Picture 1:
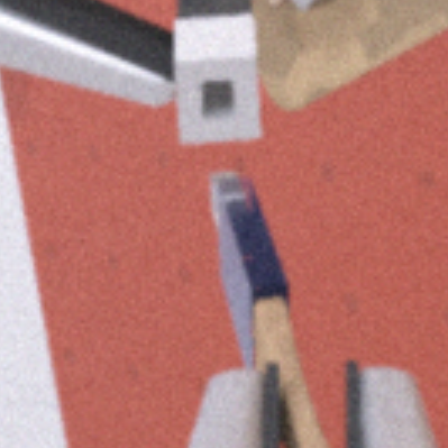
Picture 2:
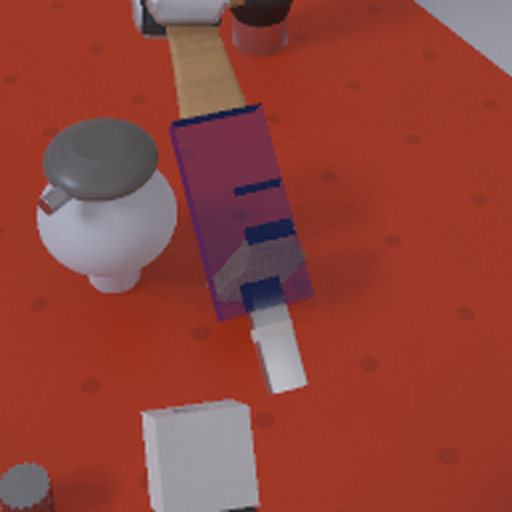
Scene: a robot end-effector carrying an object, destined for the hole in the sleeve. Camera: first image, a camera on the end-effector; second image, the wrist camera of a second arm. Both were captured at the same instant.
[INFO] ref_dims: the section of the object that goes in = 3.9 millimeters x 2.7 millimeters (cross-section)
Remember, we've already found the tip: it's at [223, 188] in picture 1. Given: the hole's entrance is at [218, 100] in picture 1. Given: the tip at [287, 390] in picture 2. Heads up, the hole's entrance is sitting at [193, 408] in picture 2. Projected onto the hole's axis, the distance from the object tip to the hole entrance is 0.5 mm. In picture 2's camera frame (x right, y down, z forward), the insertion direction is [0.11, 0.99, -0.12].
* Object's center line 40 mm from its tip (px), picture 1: [293, 409]
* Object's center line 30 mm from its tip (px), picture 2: [214, 115]
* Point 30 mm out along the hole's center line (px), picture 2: [163, 114]
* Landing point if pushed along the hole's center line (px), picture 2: [288, 395]
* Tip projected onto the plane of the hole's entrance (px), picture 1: [223, 186]

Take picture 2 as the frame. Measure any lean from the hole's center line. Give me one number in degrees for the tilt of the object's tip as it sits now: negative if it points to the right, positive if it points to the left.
-8°

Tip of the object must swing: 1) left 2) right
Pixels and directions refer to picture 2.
1

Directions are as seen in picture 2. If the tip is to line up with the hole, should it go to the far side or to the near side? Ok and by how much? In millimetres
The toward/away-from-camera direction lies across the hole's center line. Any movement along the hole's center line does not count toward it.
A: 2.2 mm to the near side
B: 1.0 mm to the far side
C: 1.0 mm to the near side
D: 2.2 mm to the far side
A

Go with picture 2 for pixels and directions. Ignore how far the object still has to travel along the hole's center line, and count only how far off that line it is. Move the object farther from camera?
No

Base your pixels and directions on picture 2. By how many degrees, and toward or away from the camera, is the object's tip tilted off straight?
6 degrees, toward the camera.

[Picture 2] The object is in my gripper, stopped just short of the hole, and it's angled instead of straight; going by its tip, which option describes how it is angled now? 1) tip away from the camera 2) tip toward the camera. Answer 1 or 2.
2

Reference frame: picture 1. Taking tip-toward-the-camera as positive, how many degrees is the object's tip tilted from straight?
-7 degrees

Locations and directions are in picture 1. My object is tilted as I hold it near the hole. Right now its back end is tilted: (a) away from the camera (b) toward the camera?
b
